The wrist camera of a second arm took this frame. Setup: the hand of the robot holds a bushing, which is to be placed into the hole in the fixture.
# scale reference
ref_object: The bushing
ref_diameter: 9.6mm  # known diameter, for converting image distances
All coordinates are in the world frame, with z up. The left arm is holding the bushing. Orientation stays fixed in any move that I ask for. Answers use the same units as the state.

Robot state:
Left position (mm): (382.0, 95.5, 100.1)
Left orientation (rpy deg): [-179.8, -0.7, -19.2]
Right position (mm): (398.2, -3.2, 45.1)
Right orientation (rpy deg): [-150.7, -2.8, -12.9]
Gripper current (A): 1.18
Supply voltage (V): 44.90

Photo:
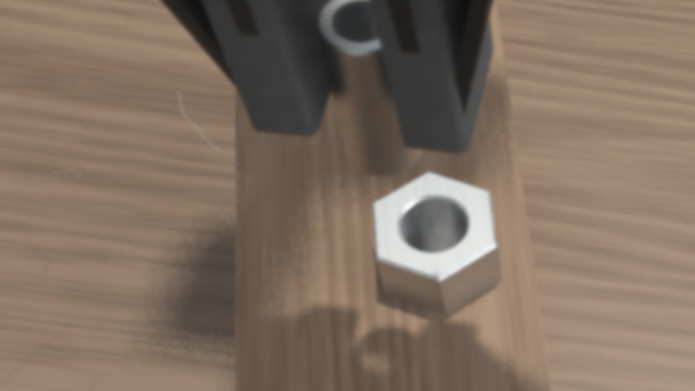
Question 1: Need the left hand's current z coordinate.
100.1
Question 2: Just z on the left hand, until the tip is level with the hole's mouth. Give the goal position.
(382.0, 95.5, 71.4)
